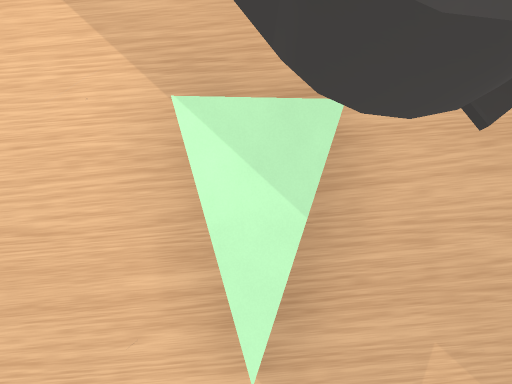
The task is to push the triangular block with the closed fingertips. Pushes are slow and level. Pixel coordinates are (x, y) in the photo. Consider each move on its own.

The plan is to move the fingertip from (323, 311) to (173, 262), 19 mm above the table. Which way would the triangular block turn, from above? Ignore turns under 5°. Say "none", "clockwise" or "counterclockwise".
clockwise

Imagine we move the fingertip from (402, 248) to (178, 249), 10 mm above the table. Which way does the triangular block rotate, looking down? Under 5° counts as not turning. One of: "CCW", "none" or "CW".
CW

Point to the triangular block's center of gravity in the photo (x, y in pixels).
(256, 195)

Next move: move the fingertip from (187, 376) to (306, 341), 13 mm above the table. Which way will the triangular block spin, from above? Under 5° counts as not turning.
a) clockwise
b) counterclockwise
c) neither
b

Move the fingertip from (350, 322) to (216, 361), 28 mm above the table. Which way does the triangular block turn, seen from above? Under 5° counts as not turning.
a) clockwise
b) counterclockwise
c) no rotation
a

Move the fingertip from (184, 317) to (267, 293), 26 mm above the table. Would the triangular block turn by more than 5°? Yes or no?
Yes
